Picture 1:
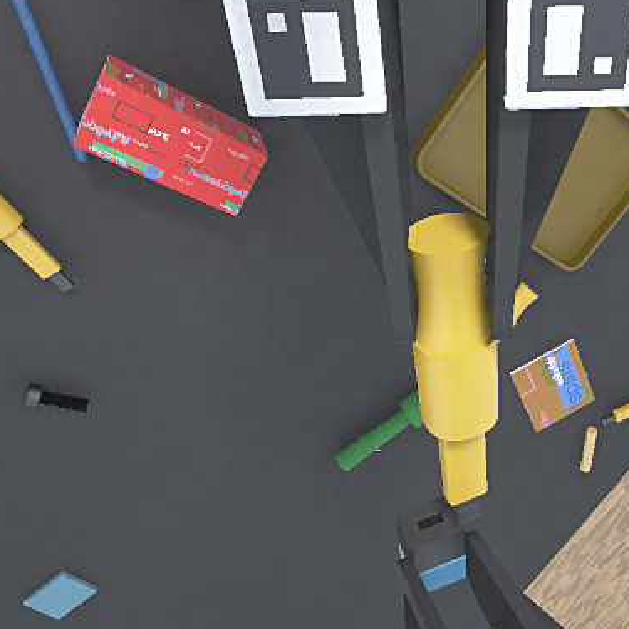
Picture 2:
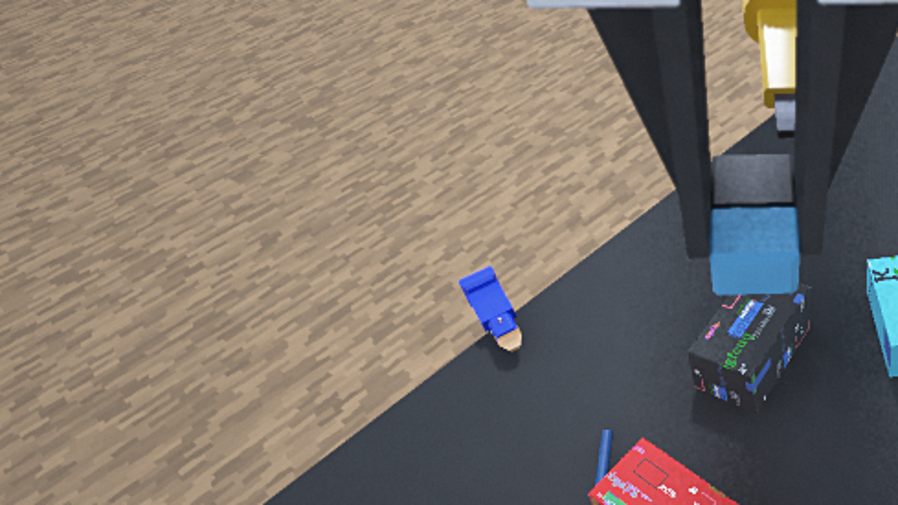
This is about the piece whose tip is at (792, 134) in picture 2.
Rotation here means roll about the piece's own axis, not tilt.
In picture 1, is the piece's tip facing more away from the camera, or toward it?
Away
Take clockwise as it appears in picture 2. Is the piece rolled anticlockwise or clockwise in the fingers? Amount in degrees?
21.9° clockwise
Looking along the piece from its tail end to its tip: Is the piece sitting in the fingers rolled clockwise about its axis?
No
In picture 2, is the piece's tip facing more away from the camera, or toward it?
Toward
